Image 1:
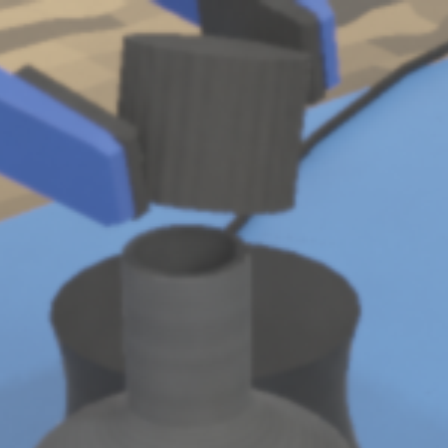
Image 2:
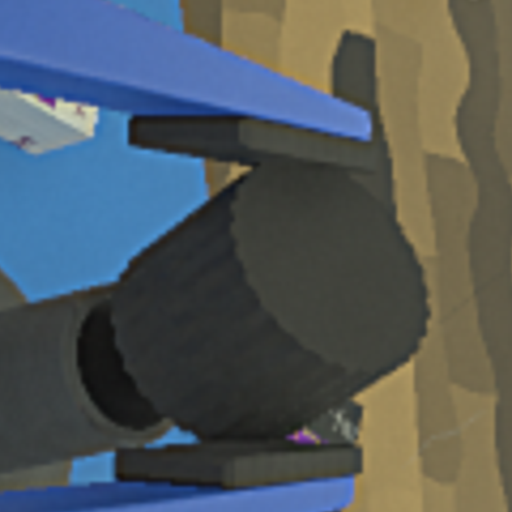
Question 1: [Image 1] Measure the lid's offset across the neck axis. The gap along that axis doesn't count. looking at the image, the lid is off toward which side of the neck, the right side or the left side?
the right side

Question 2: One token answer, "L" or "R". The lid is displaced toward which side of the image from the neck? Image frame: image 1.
R

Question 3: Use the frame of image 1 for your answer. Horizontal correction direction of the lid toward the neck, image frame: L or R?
L

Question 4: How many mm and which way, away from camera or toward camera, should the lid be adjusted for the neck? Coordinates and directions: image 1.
1.7 mm away from the camera.

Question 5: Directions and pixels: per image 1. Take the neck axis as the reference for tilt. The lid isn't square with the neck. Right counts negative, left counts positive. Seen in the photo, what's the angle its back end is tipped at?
-7°

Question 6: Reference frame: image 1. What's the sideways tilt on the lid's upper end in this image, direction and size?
Right, 7°

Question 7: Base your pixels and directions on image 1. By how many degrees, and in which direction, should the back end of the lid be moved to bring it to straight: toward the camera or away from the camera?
15°, toward the camera
